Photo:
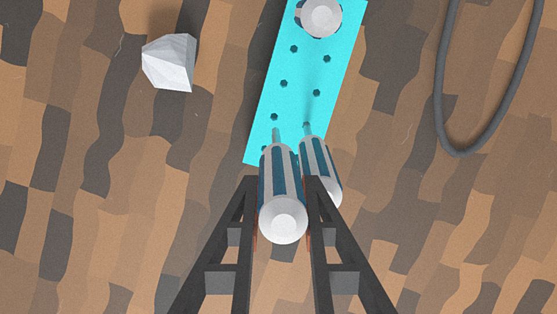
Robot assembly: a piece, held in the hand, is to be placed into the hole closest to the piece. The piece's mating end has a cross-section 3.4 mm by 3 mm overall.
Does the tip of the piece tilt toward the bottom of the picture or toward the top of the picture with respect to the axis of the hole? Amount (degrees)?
Down, 1°
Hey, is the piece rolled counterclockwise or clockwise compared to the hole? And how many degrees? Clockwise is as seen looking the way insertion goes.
Hard to tell from this view: probably between 3° counterclockwise and 35° counterclockwise. I'd look again from closer, or from another side.
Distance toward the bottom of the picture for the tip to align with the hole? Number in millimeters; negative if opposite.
0.2
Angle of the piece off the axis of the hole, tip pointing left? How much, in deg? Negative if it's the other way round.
1
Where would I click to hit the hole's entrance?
[274, 116]
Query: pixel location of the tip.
[275, 130]
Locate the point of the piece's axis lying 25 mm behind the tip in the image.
[276, 144]
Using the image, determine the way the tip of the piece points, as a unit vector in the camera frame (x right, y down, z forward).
[-0.02, -0.24, 0.97]
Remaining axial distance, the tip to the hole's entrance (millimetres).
Unclear from nearly end-on: about 17 to 43 mm. A side view would help.
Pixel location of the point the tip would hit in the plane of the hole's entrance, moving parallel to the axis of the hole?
[275, 116]
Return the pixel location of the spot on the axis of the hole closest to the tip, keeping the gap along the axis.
[273, 131]
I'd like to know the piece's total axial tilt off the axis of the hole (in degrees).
2°
